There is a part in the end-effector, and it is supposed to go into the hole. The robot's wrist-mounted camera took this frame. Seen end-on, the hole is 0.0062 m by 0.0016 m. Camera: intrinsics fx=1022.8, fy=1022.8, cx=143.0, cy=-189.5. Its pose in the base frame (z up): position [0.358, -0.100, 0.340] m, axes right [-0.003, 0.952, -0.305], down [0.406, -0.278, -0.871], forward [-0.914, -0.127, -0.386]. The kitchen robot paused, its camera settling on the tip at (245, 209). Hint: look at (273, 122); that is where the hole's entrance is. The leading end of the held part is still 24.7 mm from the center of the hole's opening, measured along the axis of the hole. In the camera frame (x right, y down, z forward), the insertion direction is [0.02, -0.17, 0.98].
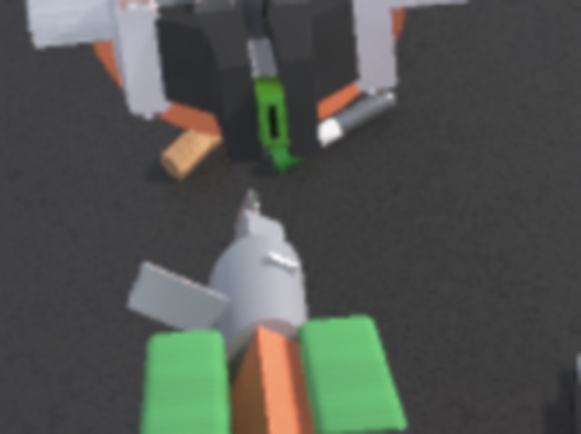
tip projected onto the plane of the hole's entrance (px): (234, 125)
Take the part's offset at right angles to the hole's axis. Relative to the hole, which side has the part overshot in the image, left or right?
Left
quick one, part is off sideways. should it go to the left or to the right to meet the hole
to the right
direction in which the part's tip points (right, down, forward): [0.05, -0.03, 1.00]
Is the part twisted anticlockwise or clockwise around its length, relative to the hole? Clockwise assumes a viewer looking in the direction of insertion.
clockwise
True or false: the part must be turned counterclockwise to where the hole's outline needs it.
True
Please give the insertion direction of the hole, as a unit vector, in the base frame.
[-0.97, -0.06, -0.24]
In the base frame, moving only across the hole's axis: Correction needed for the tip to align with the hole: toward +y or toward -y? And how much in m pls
+y, 0.0063 m
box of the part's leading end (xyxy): [233, 188, 257, 229]
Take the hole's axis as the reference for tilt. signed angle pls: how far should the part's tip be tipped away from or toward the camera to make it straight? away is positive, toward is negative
-8.1°
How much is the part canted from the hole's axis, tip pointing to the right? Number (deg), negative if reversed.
0.1
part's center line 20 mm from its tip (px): (253, 279)
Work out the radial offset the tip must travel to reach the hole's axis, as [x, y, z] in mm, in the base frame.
[-0.1, 6.3, -1.3]
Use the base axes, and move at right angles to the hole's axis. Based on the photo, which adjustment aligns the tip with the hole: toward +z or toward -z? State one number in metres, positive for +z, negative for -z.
-0.0013
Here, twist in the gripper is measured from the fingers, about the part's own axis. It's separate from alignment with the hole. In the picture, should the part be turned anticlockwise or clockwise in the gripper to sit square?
anticlockwise
